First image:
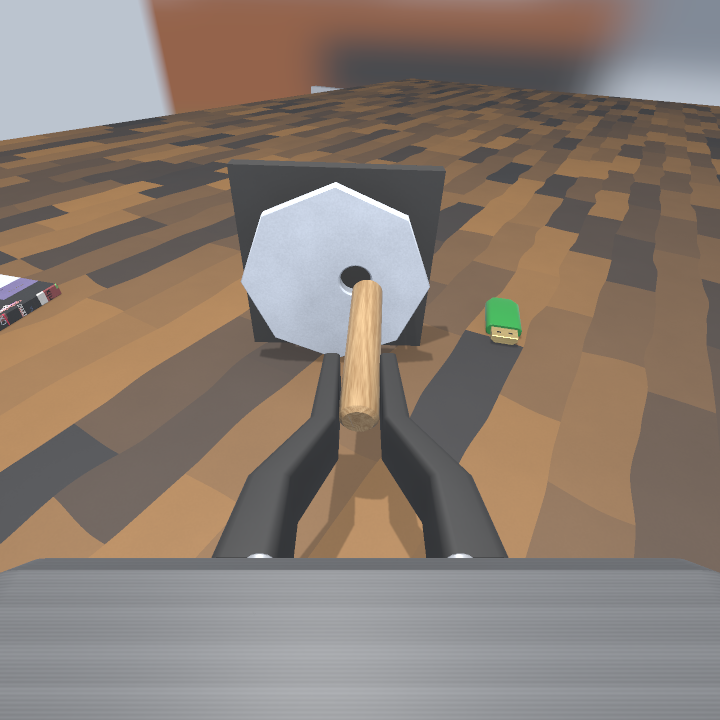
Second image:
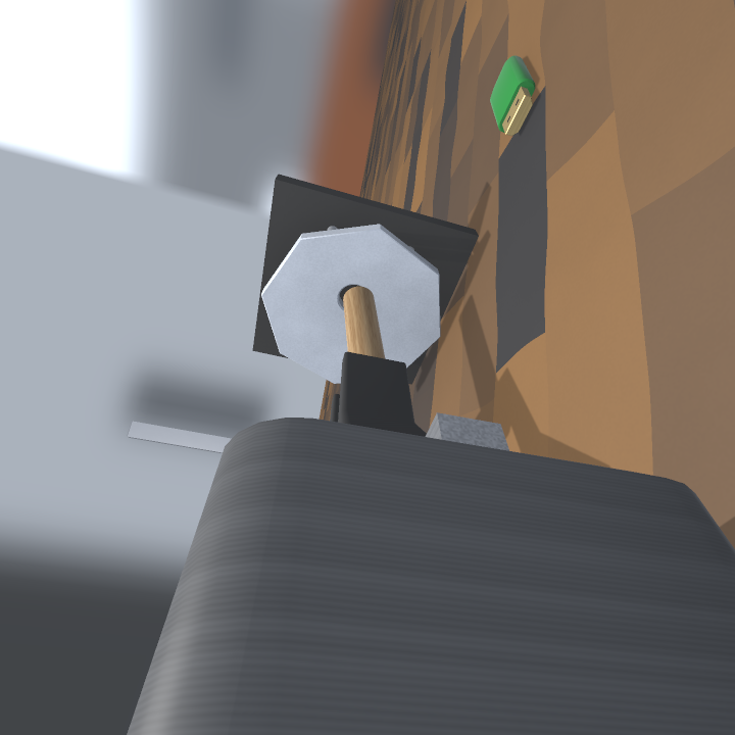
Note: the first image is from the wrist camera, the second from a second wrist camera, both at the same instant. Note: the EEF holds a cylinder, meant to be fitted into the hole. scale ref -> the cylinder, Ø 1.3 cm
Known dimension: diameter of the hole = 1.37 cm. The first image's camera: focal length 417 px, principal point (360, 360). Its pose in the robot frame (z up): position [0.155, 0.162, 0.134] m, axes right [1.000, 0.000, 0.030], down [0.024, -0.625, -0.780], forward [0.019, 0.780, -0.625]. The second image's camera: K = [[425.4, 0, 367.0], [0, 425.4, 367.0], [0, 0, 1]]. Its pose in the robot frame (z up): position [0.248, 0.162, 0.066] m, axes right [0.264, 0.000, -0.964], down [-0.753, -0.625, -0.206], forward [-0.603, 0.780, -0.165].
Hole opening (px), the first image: (355, 281)
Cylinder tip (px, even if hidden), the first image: (367, 290)
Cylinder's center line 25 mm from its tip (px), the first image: (364, 328)
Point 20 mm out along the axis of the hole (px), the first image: (354, 304)
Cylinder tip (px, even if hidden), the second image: (358, 297)
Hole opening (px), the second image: (354, 299)
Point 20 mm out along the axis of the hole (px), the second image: (353, 324)
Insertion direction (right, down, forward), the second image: [0.00, -0.63, 0.78]
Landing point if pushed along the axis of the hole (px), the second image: (358, 289)
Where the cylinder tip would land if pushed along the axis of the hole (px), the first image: (367, 282)
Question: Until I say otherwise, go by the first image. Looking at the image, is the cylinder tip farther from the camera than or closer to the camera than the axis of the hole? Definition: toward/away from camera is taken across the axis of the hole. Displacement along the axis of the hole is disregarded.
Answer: Farther
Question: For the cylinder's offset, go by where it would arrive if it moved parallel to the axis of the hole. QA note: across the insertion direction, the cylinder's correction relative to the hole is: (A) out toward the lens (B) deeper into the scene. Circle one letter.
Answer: A
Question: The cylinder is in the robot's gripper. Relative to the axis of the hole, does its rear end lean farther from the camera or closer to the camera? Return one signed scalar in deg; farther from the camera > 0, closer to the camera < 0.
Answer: 6
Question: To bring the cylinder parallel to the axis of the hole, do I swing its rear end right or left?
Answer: Right
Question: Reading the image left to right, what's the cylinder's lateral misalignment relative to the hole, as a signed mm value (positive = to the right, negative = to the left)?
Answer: +5 mm
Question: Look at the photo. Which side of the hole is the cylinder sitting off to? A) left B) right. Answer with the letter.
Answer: B
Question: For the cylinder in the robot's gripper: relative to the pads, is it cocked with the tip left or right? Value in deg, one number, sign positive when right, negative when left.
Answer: 3
